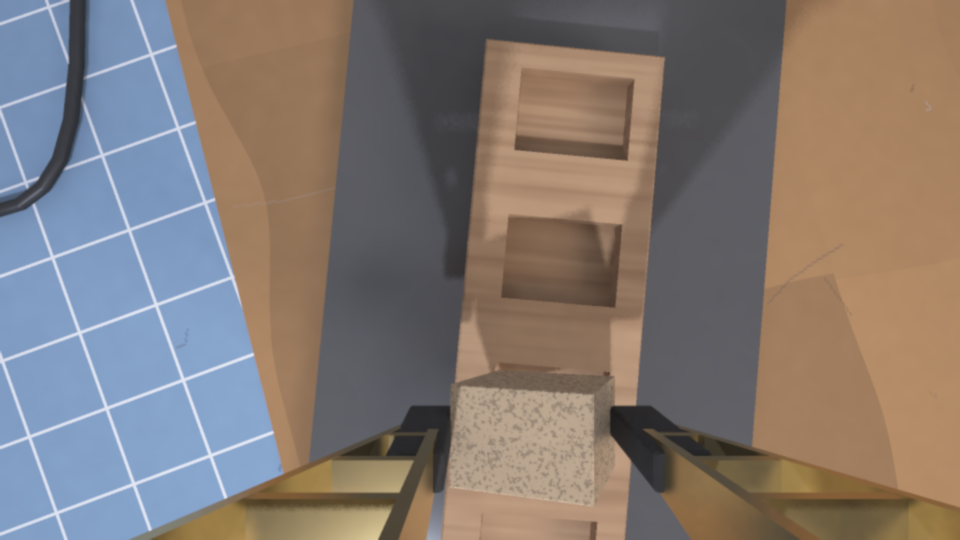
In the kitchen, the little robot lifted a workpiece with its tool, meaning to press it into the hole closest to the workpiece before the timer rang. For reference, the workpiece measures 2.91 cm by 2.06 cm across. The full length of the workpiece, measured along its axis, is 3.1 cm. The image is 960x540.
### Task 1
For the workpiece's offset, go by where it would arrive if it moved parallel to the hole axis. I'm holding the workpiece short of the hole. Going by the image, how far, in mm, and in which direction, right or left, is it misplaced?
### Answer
1.0 mm, left
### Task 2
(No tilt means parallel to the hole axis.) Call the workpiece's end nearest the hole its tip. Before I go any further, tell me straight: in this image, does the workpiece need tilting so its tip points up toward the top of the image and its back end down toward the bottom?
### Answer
Yes
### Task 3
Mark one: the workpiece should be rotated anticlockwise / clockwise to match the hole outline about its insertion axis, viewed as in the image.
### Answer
clockwise
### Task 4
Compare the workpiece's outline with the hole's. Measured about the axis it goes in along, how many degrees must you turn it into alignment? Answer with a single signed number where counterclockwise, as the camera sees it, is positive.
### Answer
-4.9 degrees
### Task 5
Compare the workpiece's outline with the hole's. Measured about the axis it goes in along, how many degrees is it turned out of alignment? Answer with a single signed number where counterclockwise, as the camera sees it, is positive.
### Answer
+4.9 degrees
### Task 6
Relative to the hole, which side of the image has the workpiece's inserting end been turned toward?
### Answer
Right
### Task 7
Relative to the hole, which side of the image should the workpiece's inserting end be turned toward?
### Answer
Left
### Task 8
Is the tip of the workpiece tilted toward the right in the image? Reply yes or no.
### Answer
yes
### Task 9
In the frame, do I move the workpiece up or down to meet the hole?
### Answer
down
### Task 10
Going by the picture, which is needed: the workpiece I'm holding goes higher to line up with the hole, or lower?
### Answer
lower
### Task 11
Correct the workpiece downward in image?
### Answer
Yes
